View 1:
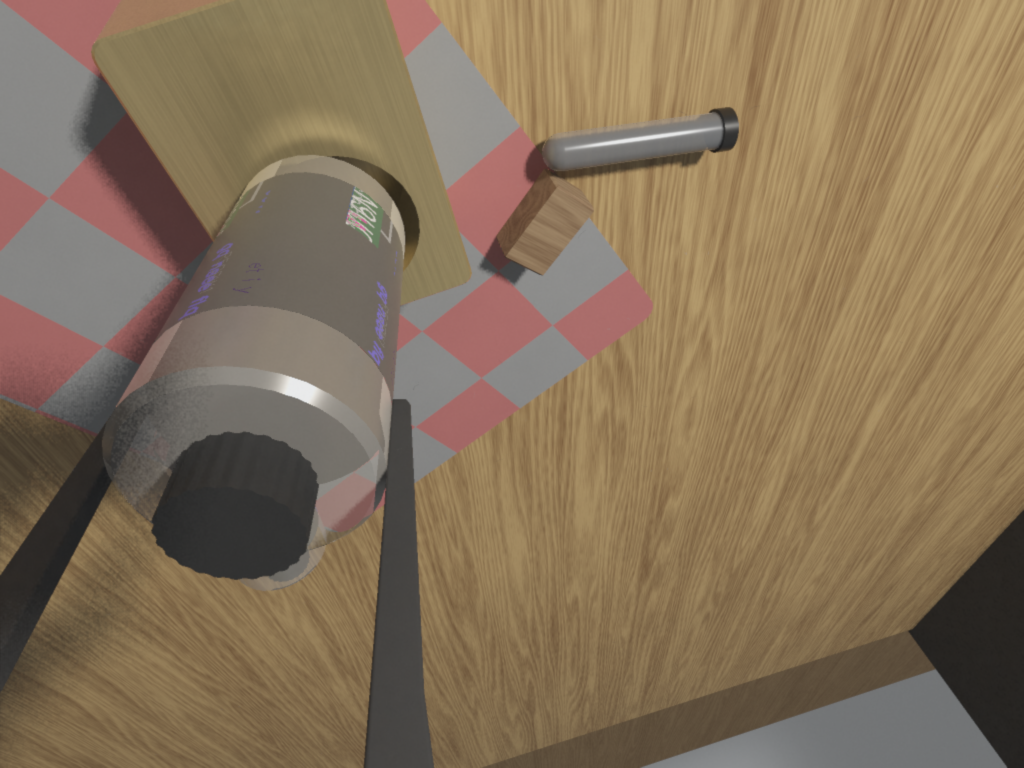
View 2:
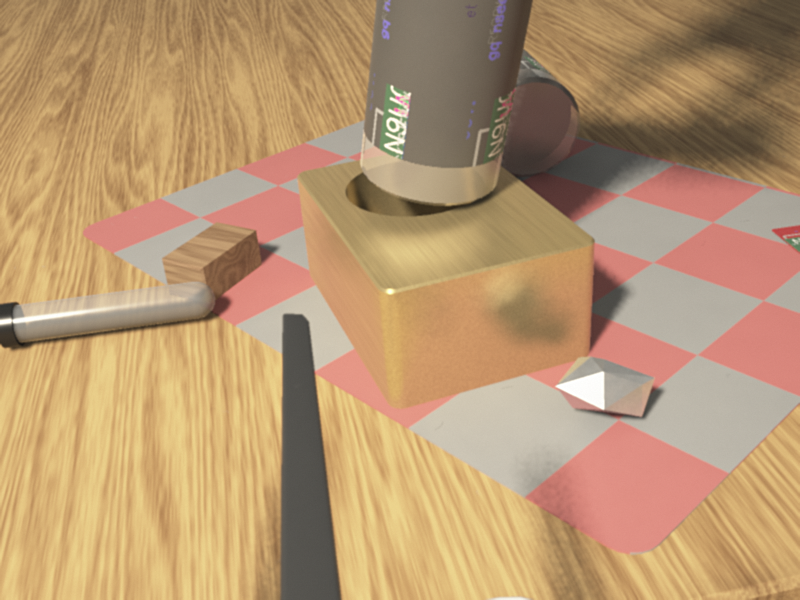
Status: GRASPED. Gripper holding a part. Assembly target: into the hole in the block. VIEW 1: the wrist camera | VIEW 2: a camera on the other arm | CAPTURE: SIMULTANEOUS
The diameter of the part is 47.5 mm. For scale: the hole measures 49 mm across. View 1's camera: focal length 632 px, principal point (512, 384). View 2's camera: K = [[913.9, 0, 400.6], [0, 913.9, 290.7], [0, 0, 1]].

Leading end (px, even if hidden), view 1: (323, 233)
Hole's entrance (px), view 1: (340, 233)
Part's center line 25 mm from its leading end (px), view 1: (311, 275)
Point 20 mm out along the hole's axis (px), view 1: (345, 269)
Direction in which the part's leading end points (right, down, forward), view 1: [-0.10, -0.63, 0.77]
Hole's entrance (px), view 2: (414, 186)
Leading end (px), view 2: (428, 174)
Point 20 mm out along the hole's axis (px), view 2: (411, 132)
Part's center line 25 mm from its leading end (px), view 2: (438, 106)
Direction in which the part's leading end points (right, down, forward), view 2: [-0.11, 0.82, 0.56]
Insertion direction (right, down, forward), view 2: [0.06, 0.86, 0.50]
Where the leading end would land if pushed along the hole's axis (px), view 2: (429, 189)
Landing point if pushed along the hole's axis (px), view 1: (322, 223)
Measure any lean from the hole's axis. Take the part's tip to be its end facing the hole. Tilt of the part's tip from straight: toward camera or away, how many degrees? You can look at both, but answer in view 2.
Away, 4°
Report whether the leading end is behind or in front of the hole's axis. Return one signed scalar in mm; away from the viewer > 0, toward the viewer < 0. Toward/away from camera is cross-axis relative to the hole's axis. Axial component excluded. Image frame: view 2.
-3.3
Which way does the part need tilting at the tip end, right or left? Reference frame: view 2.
Right
